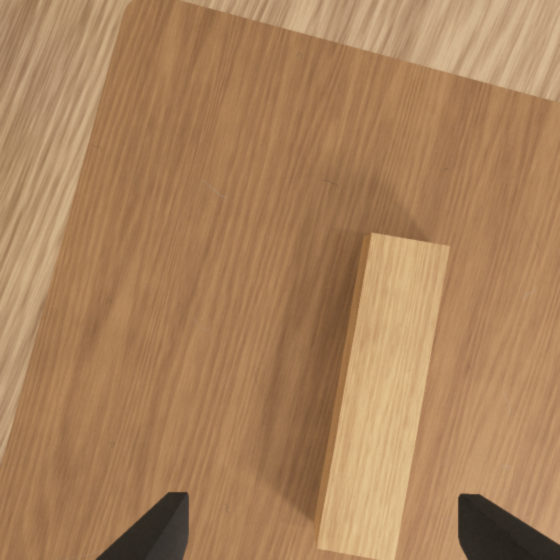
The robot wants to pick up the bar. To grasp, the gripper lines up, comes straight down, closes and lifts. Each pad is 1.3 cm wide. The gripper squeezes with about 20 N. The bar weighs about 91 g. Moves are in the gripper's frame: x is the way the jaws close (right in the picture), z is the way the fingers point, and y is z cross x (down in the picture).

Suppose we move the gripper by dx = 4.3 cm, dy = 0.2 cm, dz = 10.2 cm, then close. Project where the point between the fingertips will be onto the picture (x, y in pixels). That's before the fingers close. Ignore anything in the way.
(388, 403)

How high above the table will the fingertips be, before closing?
2.6 cm

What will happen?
The fingers miss it, and close on air.
